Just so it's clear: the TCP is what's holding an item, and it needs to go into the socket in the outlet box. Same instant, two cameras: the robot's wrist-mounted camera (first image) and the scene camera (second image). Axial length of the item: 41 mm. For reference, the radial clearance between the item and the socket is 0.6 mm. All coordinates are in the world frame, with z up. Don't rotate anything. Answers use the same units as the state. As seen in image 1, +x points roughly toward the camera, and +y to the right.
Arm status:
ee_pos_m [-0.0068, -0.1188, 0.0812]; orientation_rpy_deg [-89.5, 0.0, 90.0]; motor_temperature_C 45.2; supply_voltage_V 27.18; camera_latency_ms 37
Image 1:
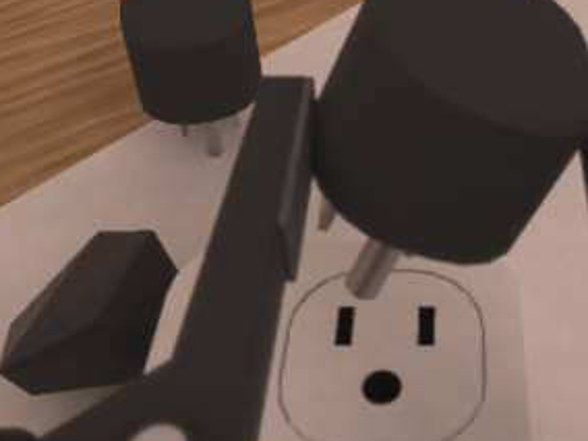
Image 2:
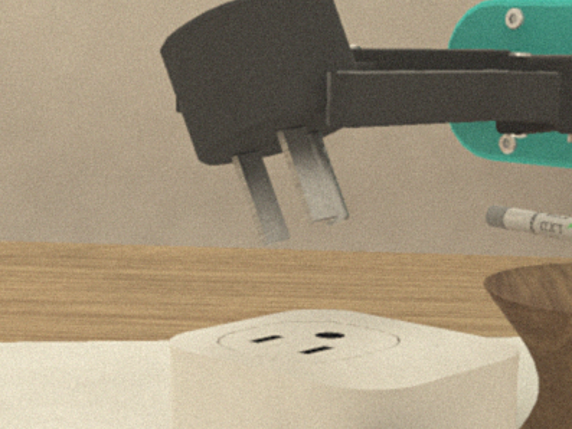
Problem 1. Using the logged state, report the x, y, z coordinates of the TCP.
[-0.0068, -0.1188, 0.0812]

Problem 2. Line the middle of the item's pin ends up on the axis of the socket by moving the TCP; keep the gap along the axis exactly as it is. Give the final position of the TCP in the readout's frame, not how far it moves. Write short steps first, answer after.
Now at [-0.0068, -0.1188, 0.0812]
Move by [0.0001, 0.0020, 0.0000]
x: -0.0068 + 0.0001 = -0.0067
y: -0.1188 + 0.0020 = -0.1168
z: 0.0812 + 0.0000 = 0.0812
Answer: [-0.0067, -0.1168, 0.0812]
